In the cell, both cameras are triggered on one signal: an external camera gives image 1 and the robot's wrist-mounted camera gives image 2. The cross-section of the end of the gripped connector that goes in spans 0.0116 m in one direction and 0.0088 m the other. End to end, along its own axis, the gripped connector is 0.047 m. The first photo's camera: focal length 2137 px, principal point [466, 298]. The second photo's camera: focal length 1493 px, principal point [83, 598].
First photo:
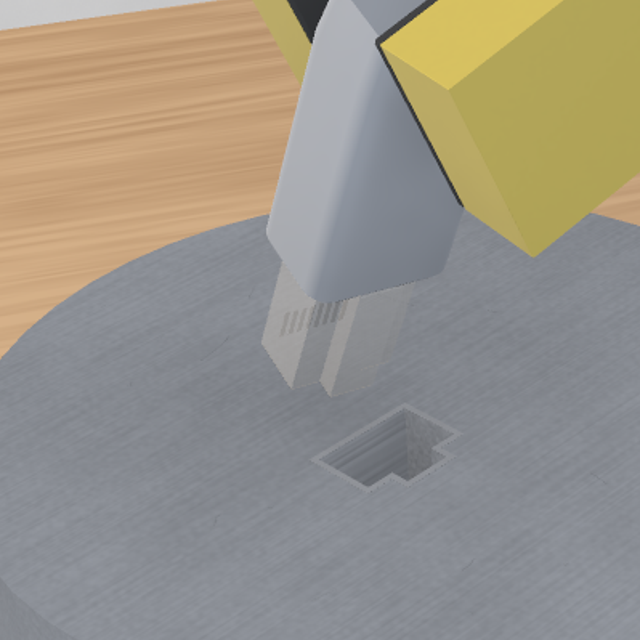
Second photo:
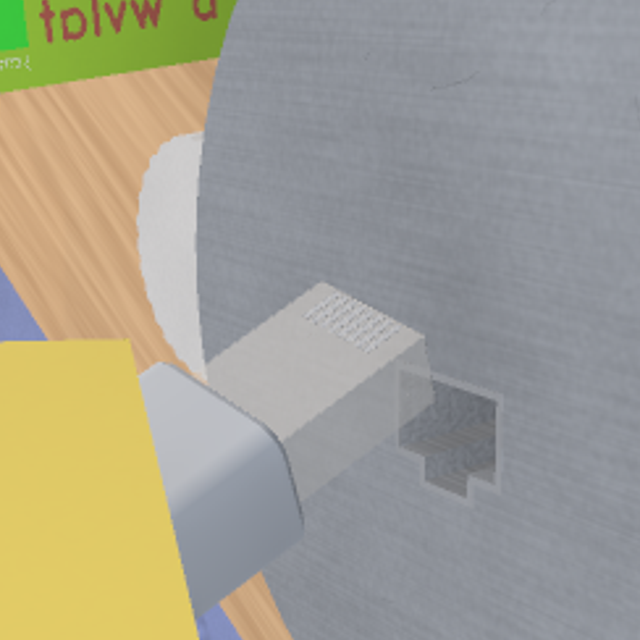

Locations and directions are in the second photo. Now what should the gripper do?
Tilt the gripped connector's back end 19.6 degrees toward the top of the picture and 7.3 degrees toward the viewer, pivoting on its tip. Roll it 13.4 degrees anticlockwise, as seen from its back end. Shift the gripped connector 8 mm toward the bottom of the picture and 4 mm away from the viewer. Then push it straight in.
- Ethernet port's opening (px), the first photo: [387, 447]
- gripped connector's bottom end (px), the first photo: [325, 353]
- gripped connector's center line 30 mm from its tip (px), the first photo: [388, 137]
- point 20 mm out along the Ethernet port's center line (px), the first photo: [376, 276]
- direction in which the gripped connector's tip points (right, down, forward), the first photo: [-0.24, 0.68, 0.69]
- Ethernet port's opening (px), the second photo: [446, 425]
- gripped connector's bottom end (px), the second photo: [379, 338]
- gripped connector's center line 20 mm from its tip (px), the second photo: [183, 482]
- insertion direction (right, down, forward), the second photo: [0.88, -0.27, 0.38]
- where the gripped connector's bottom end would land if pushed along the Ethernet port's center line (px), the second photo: [451, 320]
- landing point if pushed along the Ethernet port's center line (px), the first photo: [329, 411]
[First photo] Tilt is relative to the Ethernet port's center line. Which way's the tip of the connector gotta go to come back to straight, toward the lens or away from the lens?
Toward
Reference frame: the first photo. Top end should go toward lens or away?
away
